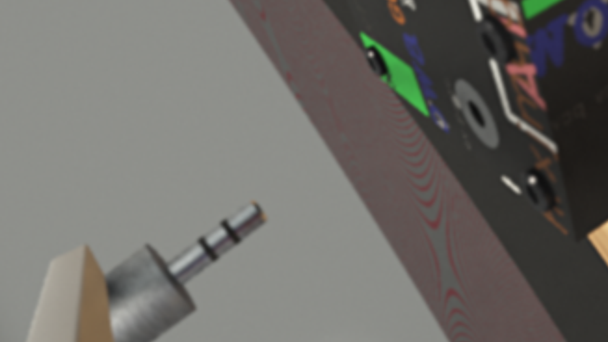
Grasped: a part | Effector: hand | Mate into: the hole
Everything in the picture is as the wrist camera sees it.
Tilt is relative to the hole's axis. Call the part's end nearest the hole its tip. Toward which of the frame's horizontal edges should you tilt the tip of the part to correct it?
Toward the bottom edge
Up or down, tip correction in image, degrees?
Down 9°
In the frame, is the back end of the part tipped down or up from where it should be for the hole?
down
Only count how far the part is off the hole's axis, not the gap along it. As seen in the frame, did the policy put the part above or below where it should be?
Above
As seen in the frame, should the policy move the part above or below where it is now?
Below
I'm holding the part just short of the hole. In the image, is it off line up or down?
up
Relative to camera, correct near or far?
Far
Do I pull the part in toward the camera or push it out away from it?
Push it out away from the camera, 1.5 mm.
